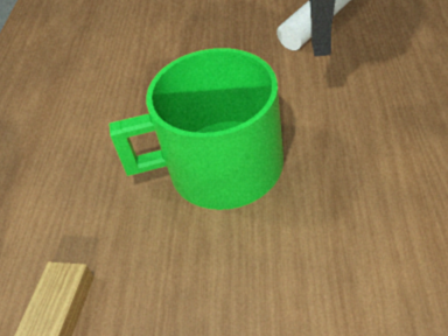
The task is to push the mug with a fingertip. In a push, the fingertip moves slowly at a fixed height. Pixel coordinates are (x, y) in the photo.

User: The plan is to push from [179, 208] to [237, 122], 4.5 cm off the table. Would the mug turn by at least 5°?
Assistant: Yes
